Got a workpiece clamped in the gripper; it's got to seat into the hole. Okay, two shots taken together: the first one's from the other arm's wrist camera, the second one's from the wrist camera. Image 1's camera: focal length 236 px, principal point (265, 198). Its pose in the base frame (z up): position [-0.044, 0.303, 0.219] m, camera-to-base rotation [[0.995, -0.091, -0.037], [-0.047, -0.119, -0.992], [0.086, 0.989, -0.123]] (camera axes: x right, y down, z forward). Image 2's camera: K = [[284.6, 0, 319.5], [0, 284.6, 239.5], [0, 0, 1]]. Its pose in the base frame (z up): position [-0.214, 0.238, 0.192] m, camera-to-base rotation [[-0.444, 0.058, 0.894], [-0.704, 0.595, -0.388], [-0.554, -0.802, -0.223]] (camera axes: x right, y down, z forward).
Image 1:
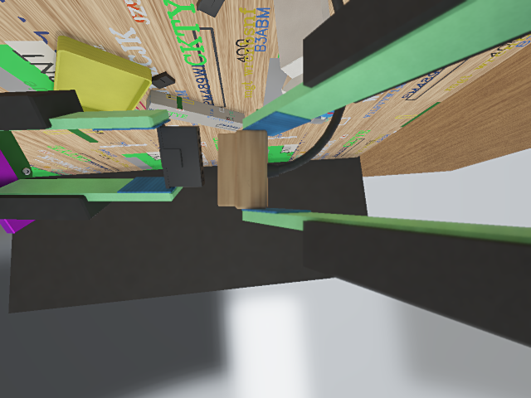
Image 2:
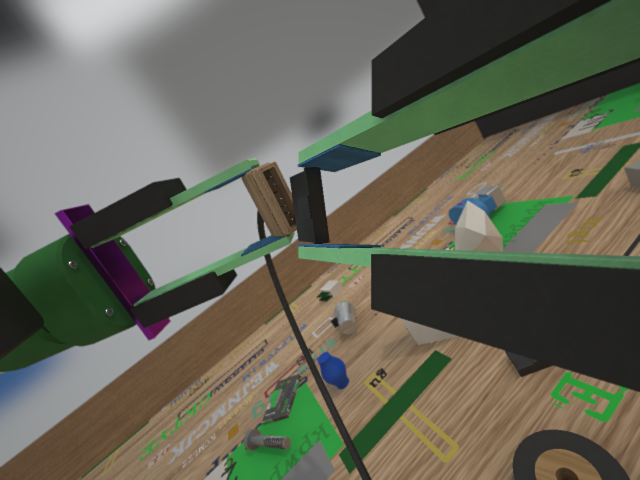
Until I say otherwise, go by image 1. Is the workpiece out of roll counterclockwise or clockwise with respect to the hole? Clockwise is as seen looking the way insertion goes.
clockwise
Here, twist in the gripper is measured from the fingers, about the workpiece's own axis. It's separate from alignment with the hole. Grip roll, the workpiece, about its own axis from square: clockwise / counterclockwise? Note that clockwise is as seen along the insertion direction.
counterclockwise
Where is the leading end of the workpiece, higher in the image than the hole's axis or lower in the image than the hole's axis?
higher
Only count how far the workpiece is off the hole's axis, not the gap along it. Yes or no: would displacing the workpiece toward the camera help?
Yes
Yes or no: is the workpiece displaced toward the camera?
No
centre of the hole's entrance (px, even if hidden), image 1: (220, 170)
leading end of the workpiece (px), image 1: (201, 156)
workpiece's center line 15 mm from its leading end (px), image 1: (173, 157)
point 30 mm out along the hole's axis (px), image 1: (166, 171)
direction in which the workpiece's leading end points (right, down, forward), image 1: [1.00, 0.00, 0.00]
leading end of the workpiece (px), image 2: (299, 208)
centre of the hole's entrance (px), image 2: (282, 198)
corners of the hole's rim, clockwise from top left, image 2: (262, 172), (274, 166), (302, 222), (291, 228)
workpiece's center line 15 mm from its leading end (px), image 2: (312, 206)
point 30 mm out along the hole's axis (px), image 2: (309, 190)
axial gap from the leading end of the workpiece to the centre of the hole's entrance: 11.0 mm
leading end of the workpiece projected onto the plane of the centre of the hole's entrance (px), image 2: (290, 210)
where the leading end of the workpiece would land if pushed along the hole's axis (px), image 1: (220, 156)
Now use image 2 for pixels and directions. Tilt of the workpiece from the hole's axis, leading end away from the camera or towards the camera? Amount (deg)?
3 deg away
